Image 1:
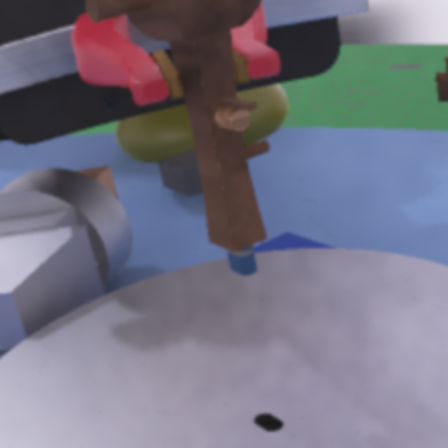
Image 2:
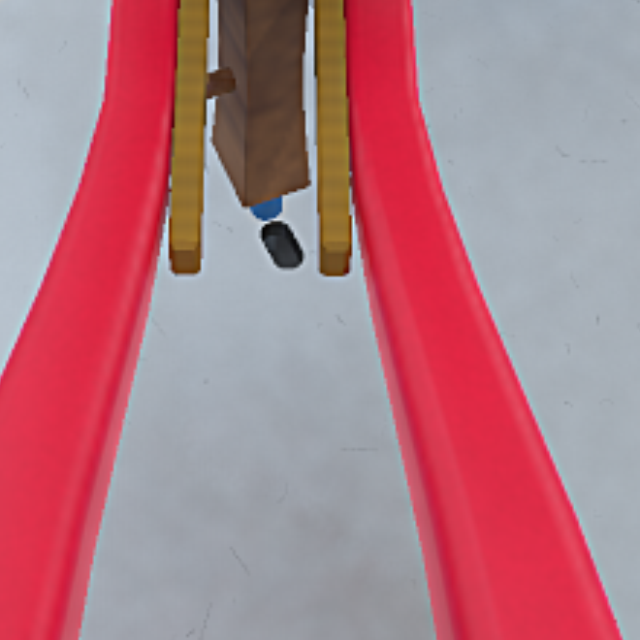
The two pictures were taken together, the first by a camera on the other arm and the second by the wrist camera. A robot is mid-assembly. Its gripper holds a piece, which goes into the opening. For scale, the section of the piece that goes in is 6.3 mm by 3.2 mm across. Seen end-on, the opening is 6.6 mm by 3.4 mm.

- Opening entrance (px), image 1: [268, 422]
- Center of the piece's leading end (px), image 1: [244, 269]
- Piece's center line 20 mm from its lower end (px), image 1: [222, 162]
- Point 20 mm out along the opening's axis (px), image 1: [246, 326]
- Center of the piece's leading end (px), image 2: [260, 196]
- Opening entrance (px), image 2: [282, 245]
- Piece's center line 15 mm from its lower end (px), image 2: [260, 104]
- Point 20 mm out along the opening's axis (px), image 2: [284, 143]
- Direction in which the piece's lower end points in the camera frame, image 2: [0.01, 0.64, 0.77]
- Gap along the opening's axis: 25.6 mm
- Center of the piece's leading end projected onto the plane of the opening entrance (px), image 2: [259, 324]
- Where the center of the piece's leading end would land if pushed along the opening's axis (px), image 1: [269, 389]
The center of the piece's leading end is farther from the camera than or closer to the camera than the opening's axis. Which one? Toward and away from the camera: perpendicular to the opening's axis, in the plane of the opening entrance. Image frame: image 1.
Farther
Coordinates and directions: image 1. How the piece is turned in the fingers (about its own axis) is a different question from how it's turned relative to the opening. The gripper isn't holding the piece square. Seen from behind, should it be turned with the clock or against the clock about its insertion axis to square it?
It should be turned with the clock.
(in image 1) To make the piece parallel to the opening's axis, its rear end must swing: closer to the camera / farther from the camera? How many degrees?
0 degrees
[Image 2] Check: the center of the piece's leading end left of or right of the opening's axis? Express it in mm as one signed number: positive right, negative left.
-2.4
